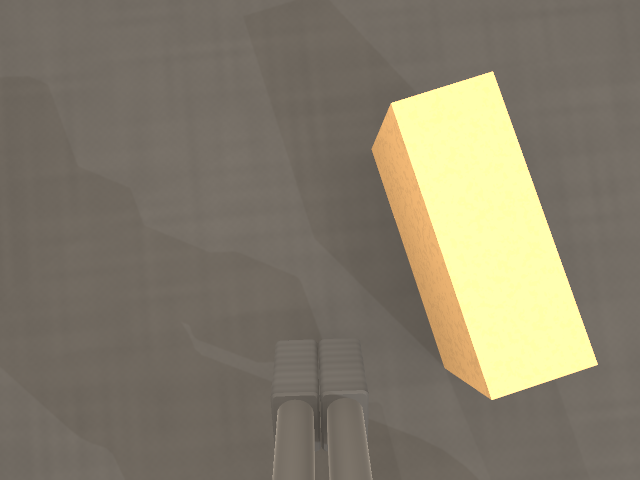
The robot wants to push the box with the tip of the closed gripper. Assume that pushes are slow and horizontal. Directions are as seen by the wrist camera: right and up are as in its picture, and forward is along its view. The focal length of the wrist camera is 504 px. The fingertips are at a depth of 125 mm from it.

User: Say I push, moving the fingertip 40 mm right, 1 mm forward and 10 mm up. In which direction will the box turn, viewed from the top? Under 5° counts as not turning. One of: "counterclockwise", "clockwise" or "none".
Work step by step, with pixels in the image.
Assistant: The push goes from (318, 366) to (479, 324).
In the image, it goes mostly right.
The center of mass is at (465, 238). Projected to the push's height, it's at (457, 241).
The push's line passes below the center of mass.
Pushing right, below the center of mass, turns it counterclockwise.
Answer: counterclockwise
